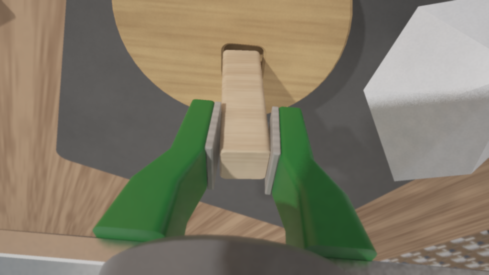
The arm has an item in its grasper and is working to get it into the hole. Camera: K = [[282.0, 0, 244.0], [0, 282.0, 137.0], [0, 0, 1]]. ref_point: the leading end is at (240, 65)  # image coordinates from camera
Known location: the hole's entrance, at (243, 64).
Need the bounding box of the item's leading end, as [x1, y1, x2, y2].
[224, 50, 258, 79]
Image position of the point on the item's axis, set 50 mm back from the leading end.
(243, 148)
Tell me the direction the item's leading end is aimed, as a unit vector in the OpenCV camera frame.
[-0.03, -0.76, 0.65]
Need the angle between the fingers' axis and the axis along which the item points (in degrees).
7°
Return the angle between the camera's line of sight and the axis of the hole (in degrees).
34°
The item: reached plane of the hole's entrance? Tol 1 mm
yes
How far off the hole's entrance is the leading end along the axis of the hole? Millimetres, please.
0.9 mm
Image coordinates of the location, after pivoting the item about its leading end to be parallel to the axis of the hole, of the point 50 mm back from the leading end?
(230, 147)
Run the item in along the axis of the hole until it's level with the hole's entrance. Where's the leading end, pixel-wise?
(240, 64)
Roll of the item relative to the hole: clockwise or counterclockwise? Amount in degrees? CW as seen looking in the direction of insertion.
0°
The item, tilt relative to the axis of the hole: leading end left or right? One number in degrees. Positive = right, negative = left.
-5
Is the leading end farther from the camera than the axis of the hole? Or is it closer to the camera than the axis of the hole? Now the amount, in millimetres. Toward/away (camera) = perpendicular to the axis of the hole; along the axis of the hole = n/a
farther, 0.3 mm
